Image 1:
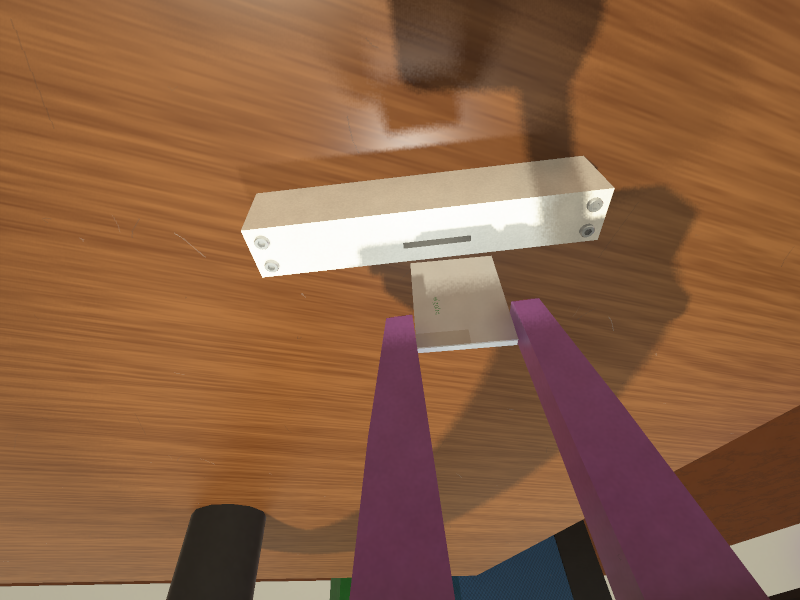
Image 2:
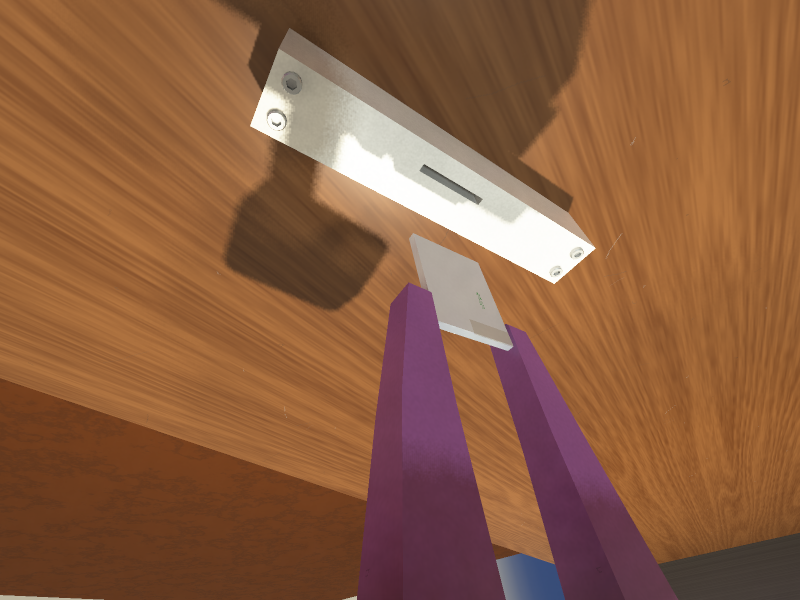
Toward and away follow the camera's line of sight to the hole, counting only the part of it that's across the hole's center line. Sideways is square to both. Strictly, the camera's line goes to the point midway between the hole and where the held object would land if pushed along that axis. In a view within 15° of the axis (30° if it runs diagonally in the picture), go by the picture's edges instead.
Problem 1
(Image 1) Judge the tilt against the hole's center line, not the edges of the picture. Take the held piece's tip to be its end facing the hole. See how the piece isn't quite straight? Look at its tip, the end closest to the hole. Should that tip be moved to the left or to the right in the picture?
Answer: Left

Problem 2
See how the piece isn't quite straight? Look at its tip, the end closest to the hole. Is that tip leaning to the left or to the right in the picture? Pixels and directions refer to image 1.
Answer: Right

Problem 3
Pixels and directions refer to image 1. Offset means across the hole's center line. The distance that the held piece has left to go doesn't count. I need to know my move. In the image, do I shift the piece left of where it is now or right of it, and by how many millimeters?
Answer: Left of it, 2.8 mm

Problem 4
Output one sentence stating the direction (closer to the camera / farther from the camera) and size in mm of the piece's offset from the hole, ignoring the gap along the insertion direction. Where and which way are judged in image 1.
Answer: The piece is 9.5 mm closer to the camera.
